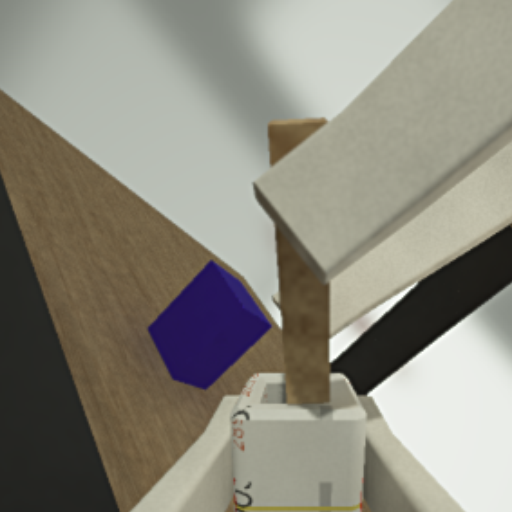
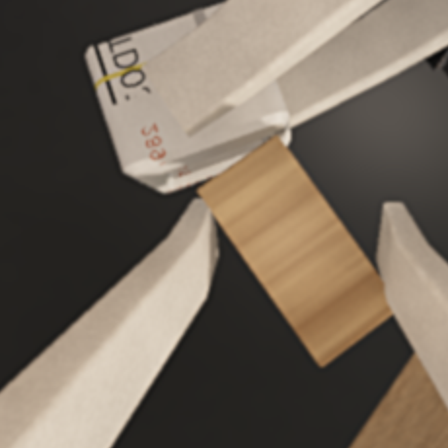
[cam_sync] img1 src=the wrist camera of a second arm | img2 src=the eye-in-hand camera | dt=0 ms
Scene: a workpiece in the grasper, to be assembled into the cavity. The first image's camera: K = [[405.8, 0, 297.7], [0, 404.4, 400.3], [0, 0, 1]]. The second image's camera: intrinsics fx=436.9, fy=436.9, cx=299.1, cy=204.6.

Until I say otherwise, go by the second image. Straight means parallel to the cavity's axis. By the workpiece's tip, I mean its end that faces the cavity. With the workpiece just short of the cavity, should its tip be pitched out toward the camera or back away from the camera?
Back away from the camera
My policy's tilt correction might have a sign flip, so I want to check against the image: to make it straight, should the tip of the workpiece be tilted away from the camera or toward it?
The tip should be tilted away from the camera.
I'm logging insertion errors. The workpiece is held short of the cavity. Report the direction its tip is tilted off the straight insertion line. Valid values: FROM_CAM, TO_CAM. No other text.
TO_CAM
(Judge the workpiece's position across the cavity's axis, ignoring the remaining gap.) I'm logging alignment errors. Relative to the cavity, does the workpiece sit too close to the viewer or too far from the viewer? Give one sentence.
It sits too close to the viewer.
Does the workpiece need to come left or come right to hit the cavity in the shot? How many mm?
Left, 4.8 mm
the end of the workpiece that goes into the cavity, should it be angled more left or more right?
right
